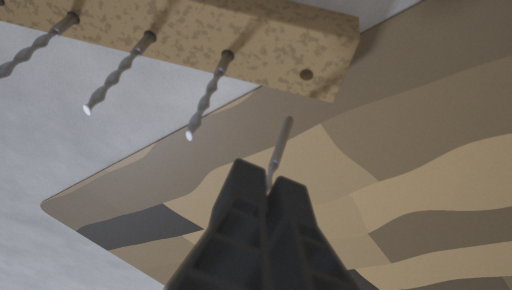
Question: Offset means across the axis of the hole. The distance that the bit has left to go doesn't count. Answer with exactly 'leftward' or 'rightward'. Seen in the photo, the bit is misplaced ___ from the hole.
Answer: leftward

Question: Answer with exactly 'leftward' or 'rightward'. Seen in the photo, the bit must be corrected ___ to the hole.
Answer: rightward

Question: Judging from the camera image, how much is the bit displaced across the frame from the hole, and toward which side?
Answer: 3.3 mm toward the left

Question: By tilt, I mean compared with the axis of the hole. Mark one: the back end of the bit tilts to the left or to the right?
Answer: left

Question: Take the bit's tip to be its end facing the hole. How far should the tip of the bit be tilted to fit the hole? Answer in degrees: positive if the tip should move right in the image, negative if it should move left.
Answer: -5°

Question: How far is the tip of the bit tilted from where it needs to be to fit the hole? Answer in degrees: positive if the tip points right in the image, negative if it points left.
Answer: +5°

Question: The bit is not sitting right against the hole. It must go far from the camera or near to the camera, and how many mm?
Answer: Near to the camera, by 18.8 mm.

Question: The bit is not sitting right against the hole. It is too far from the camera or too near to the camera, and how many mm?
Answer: Too far from the camera, by 18.8 mm.
